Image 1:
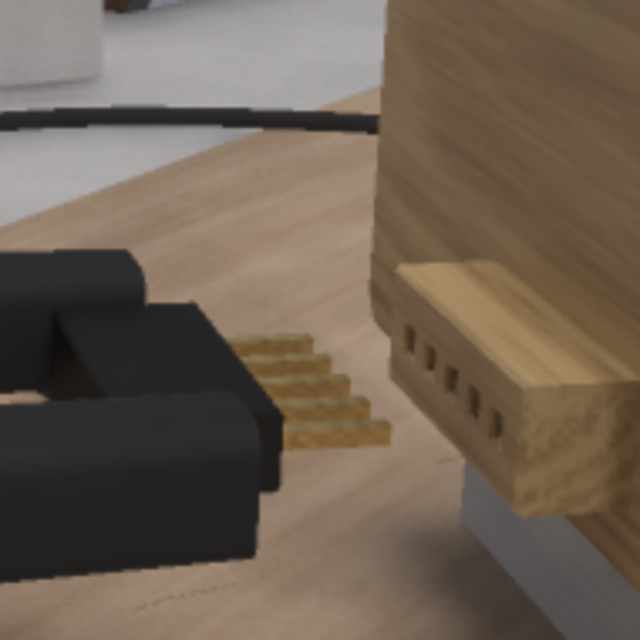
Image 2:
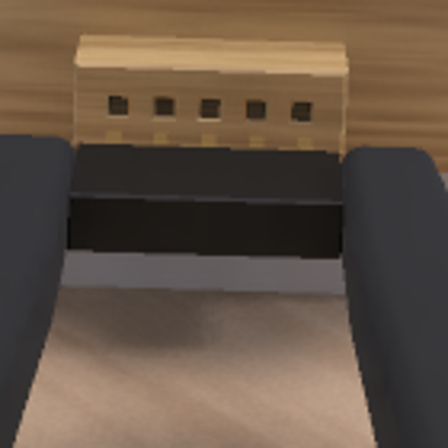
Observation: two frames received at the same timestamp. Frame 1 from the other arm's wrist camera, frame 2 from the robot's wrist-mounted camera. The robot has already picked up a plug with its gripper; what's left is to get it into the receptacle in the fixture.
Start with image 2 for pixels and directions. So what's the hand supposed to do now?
It's lined up and straight, so slide it straight in.
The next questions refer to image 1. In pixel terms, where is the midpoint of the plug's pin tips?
(347, 386)
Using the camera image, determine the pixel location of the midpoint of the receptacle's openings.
(450, 382)
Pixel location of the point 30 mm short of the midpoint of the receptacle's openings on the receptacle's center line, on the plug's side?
(68, 401)
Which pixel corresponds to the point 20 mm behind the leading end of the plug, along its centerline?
(91, 398)
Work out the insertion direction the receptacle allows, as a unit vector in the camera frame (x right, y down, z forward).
[0.99, -0.05, 0.12]
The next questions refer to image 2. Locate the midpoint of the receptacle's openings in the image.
(210, 109)
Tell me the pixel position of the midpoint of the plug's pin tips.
(209, 138)
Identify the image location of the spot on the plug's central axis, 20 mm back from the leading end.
(205, 224)
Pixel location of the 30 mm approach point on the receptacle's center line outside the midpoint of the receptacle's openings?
(205, 234)
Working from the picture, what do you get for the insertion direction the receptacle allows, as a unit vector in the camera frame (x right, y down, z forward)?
[-0.03, -0.21, 0.98]
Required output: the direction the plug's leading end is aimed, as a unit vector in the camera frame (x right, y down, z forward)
[-0.03, -0.21, 0.98]
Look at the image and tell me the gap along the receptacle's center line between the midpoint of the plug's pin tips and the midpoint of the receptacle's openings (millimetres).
8.2 mm
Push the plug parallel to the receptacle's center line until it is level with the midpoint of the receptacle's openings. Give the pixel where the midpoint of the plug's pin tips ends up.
(210, 108)
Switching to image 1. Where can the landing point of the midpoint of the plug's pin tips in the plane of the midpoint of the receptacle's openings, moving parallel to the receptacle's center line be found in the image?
(451, 381)
